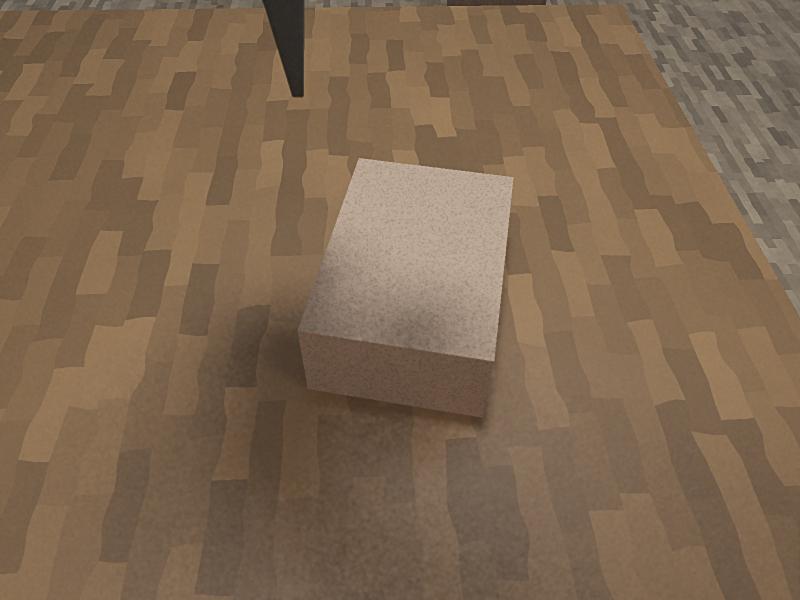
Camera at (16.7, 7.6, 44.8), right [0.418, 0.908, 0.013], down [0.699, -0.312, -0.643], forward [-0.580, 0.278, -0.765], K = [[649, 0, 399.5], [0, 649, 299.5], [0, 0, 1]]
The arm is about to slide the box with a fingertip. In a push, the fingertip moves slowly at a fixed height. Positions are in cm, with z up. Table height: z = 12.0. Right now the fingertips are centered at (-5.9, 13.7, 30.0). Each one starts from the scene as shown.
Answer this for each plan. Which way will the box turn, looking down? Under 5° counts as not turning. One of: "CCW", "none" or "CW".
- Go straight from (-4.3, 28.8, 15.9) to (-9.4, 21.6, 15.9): CCW
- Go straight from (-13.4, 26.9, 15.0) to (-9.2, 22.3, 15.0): none
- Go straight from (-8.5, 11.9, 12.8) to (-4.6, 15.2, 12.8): CCW
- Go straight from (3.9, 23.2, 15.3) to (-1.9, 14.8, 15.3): CW
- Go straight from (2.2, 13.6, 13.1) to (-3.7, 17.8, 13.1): none
